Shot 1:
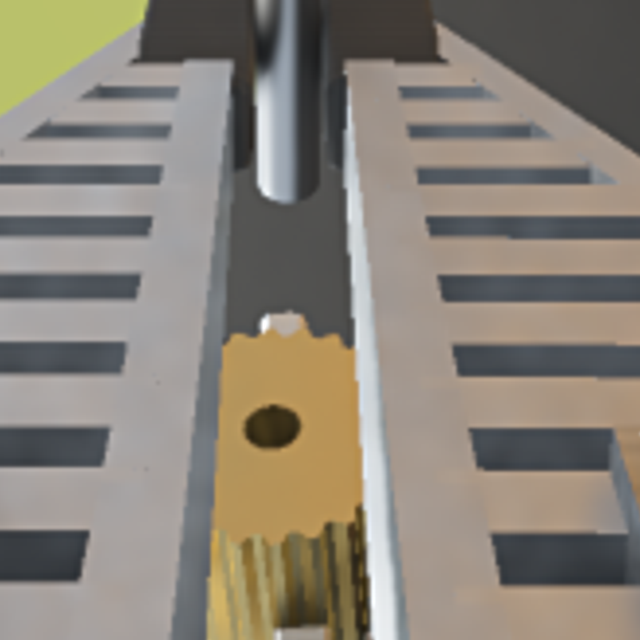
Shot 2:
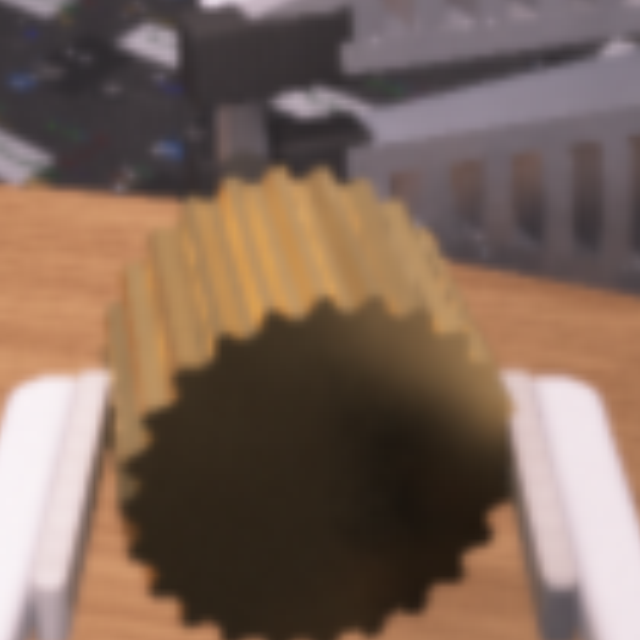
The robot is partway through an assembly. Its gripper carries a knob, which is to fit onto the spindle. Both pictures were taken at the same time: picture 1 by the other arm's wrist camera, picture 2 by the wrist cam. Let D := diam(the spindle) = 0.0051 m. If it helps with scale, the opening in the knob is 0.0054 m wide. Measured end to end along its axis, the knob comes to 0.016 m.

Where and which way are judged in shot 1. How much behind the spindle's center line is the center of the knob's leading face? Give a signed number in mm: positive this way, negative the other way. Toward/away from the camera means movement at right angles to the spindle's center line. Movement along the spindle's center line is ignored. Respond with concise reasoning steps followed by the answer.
Shot 1: leading end at (272, 427), spindle at (289, 180)
Shot 2: leading end at (278, 329), spindle at (244, 176)
Let g be the gap along the axis, d the offset away from shot 1's camera, and s the offset to the right in shot 1
s ≈ -1.6 mm
In shot 1 it looks 21.9 mm out along the axis: 0.72 g - 0.69 d - 0.01 s = 21.9
In shot 2 it looks 1.7 mm across the axis (right is positive): -1.0 d - 0.02 s = 1.7
Solving: g = 28.8 mm, d = -1.7 mm
So: -1.7
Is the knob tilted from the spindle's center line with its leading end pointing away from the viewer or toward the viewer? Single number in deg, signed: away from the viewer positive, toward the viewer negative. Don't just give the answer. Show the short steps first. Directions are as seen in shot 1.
Leading end at (272, 427)
10 mm back along its center line: (281, 507)
If it were straight, that would be at (273, 496)
The difference has a component of 11.7 px toward the viewer
At about 9.44 px/mm, that's 11.7 / 9.44 = 1.2 mm
Its rear end leans asin(1.2 / 10) = 7° that way, so its leading end points away from the viewer
So: 7
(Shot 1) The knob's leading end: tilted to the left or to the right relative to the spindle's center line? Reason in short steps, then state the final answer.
Leading end at (272, 427)
10 mm back along its center line: (281, 507)
If it were straight, that would be at (273, 496)
The difference has a component of 8.1 px to the right
At about 10.63 px/mm, that's 8.1 / 10.63 = 0.8 mm
Its rear end leans asin(0.8 / 10) = 5° that way, so its leading end points to the left
So: Left
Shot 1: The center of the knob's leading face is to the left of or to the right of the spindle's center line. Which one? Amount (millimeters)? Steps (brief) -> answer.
Leading end at (272, 427), spindle at (289, 180)
Gap along the axis ≈ 28.8 mm
Pushed straight on, it lands at (269, 194)
Its miss has a component of 19.4 px to the left
Scale that way ≈ 12.35 px/mm
Offset = 19.4 / 12.35 = 1.6 mm
So: 1.6 mm left
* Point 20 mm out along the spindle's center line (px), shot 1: (289, 347)
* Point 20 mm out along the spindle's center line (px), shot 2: (252, 289)
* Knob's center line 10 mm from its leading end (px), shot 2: (306, 420)
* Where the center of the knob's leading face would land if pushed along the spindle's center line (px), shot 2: (261, 159)
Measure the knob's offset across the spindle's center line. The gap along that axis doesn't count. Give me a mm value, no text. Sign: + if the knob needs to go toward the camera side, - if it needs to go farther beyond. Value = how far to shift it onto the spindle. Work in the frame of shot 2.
-1.5
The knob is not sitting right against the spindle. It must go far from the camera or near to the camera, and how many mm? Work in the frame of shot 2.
Far from the camera, by 1.5 mm.
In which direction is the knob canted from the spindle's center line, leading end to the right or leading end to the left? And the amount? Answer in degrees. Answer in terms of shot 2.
7° left
